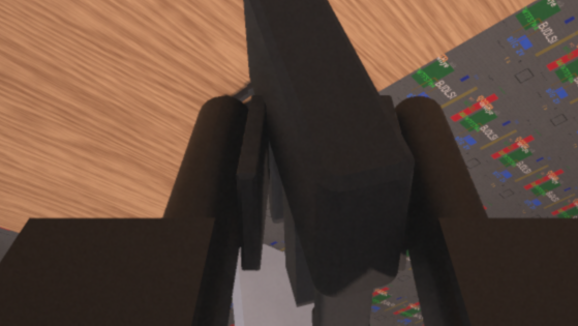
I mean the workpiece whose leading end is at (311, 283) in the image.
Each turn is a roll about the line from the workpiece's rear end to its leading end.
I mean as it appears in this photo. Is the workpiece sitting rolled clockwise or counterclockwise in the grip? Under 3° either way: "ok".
counterclockwise

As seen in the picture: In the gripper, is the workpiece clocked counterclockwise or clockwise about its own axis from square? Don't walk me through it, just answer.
counterclockwise

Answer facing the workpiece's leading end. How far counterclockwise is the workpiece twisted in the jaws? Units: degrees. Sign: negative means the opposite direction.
-15.5

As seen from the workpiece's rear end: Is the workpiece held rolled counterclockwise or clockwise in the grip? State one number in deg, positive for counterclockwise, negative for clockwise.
15.5
